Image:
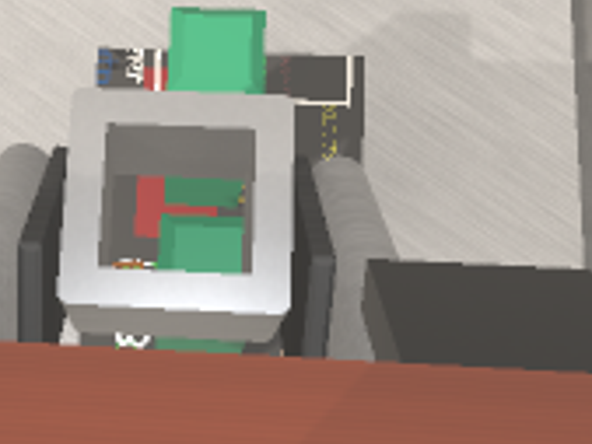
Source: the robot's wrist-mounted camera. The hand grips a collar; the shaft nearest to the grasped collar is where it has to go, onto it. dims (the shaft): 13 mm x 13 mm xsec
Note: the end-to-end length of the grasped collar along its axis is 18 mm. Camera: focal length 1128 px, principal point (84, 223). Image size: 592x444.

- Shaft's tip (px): (209, 260)
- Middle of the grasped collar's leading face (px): (175, 240)
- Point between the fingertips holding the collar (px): (176, 225)
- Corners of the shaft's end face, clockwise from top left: (175, 225), (245, 228), (243, 296), (172, 293)
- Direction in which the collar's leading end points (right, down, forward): [0.07, 0.26, 0.96]
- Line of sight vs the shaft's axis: 13.5 degrees
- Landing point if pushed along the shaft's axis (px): (174, 270)
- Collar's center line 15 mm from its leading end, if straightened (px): (177, 203)
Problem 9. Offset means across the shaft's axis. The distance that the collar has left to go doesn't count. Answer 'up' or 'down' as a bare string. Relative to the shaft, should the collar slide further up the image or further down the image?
up
